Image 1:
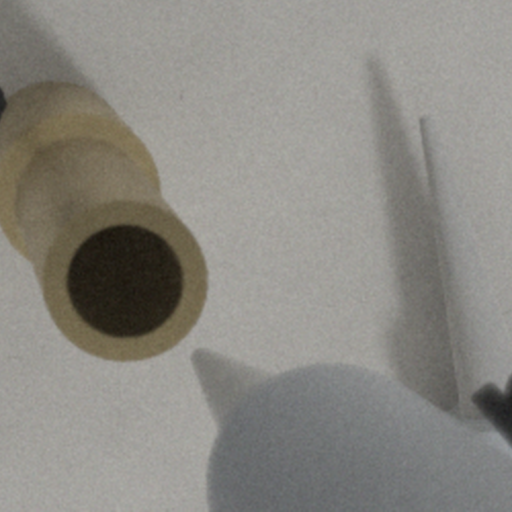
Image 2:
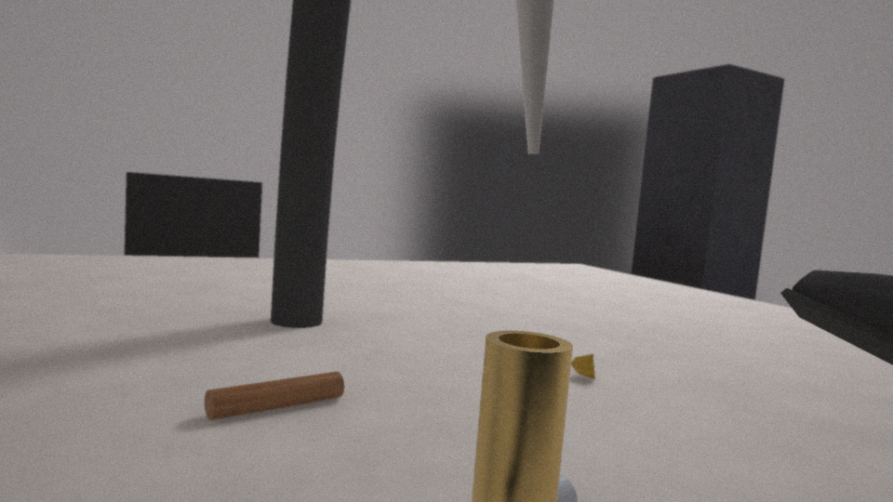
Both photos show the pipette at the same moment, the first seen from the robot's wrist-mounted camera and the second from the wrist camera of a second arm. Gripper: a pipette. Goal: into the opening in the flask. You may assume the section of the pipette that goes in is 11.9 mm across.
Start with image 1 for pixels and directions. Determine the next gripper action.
Swing the pipette's tail end 5 degrees down in the image, pivoting on its tip. Move the pipette 0.24 cm left and 0.20 cm down in the image. Then guide it straight in.
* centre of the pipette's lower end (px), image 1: x=202, y=359
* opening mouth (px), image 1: x=125, y=281
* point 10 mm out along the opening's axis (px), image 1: x=135, y=300
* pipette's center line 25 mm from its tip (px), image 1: x=252, y=408
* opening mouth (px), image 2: x=528, y=340
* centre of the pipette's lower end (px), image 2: x=533, y=153
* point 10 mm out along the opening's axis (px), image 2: x=532, y=299
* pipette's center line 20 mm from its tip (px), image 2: x=534, y=64
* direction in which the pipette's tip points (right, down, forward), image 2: [0.01, 0.99, 0.13]
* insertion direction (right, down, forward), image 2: [-0.08, 0.99, 0.10]
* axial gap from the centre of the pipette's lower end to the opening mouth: 4.36 cm
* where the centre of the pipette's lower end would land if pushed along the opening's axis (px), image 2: x=516, y=338
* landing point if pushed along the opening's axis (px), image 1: x=145, y=266
